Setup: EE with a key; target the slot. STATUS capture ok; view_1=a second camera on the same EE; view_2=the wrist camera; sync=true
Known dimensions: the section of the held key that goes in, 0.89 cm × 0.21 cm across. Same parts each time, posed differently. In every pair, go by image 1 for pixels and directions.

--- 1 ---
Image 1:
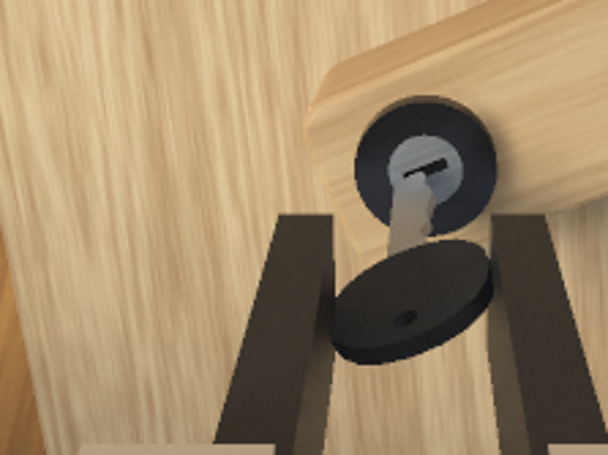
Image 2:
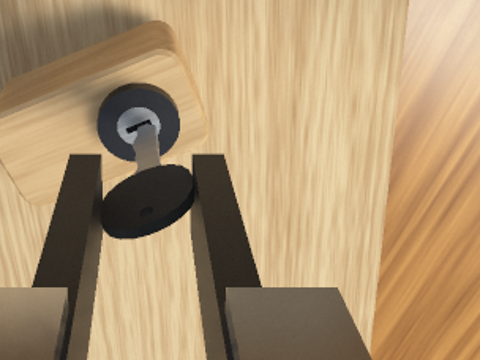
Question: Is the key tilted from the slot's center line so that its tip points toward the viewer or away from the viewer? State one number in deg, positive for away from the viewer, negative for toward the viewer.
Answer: -4
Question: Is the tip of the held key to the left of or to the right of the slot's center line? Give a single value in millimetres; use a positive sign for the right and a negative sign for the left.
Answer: -1.5
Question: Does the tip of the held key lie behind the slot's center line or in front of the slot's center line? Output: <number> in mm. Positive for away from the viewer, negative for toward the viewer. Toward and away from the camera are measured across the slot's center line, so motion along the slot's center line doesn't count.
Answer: 0.7
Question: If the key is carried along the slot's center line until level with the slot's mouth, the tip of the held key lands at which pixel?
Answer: (417, 173)
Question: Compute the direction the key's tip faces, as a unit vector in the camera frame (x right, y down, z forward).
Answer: [0.03, -0.32, 0.95]

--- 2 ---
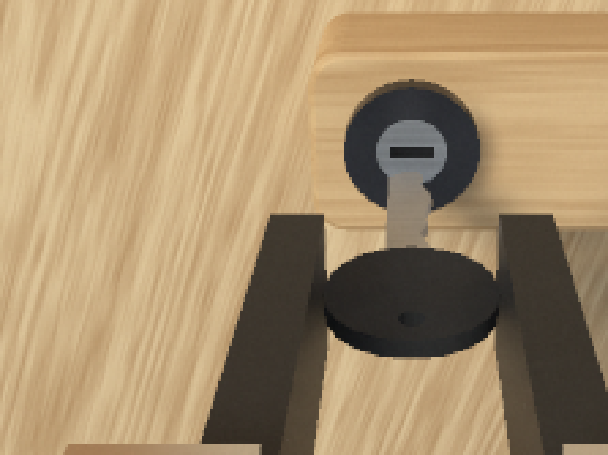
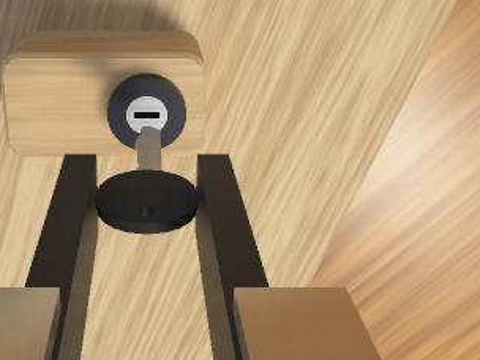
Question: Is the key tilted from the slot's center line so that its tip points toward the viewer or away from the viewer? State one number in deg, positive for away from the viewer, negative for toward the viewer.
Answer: 0
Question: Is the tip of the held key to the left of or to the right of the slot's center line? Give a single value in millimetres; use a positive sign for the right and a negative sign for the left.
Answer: 0.0
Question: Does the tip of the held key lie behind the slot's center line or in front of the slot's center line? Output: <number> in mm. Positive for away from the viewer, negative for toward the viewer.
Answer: 0.0
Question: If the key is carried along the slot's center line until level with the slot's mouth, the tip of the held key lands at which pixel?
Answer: (411, 152)
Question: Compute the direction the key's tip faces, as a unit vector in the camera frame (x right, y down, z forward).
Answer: [0.00, -0.33, 0.95]

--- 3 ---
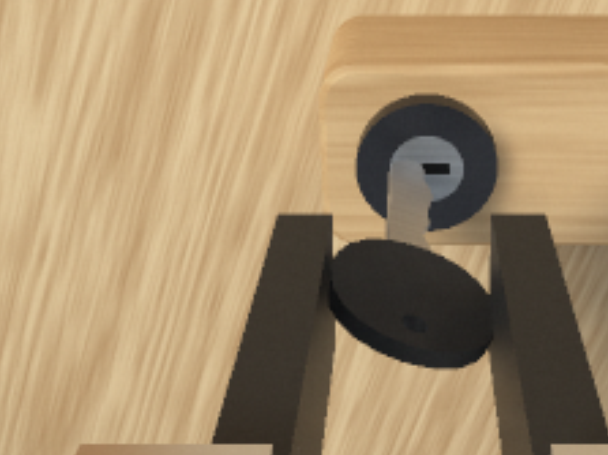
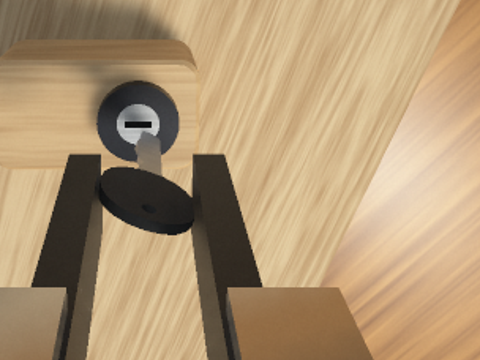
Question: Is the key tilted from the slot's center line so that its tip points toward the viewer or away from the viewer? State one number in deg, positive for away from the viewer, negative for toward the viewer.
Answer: 0
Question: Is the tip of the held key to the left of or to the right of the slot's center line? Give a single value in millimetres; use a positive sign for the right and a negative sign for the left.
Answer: -2.8
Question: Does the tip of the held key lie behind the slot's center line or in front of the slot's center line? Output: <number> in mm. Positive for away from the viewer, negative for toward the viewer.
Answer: -2.5
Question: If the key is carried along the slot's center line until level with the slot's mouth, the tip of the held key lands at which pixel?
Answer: (412, 158)
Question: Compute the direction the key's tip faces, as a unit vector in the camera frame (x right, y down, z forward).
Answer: [0.00, -0.37, 0.93]

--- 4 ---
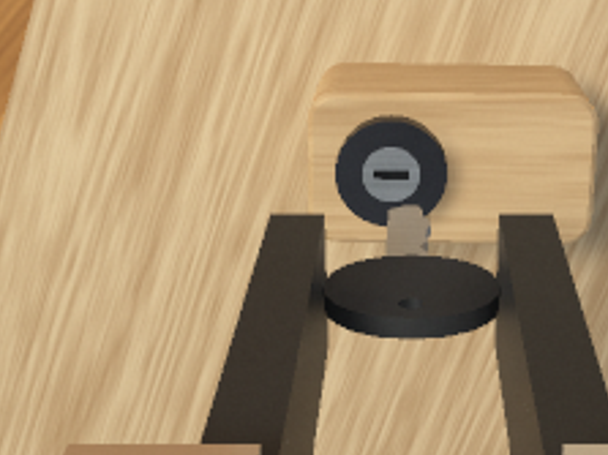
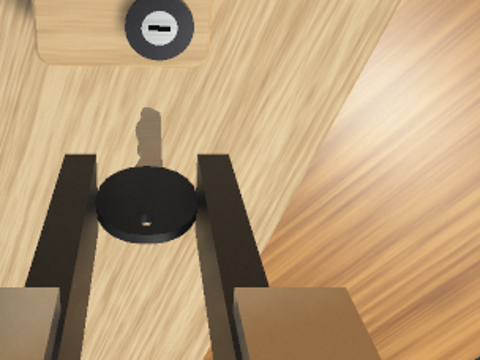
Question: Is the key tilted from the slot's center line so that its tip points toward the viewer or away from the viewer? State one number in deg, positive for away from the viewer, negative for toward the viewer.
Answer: 6
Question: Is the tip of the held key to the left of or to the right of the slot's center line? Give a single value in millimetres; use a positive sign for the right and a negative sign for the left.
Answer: 4.8
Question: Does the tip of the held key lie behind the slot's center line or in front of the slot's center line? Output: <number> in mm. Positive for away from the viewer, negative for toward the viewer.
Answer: -11.5
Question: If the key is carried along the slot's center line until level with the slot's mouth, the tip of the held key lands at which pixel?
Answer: (411, 132)
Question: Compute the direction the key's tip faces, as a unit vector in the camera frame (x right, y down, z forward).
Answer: [0.00, -0.15, 0.99]

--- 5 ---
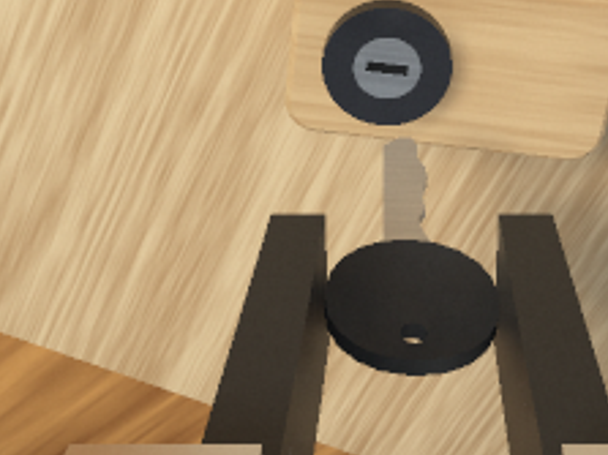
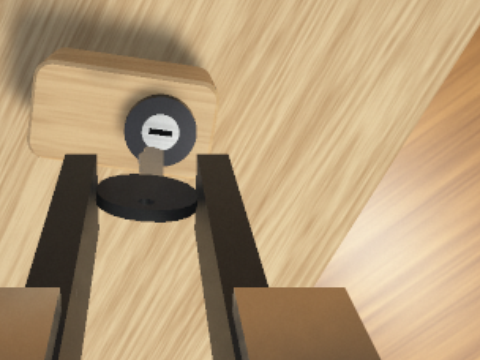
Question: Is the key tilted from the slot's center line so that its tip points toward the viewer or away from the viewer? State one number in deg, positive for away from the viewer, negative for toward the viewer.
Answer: -3
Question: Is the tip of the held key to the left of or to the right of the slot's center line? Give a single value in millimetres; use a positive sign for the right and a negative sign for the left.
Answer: 3.6
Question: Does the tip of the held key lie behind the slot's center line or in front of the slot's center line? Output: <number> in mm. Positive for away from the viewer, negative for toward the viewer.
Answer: 2.6
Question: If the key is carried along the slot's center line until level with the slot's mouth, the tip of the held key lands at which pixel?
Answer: (403, 78)
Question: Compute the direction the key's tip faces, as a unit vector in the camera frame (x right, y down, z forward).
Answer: [-0.03, -0.49, 0.87]
